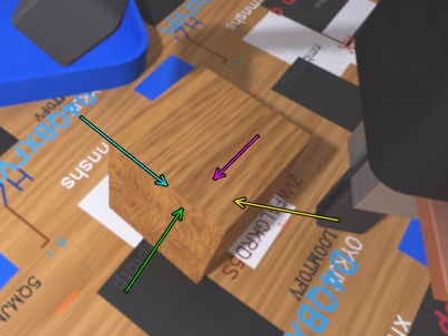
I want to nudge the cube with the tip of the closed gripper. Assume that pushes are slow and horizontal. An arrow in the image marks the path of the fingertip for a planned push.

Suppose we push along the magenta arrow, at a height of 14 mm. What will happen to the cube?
It slides along with almost no turn.
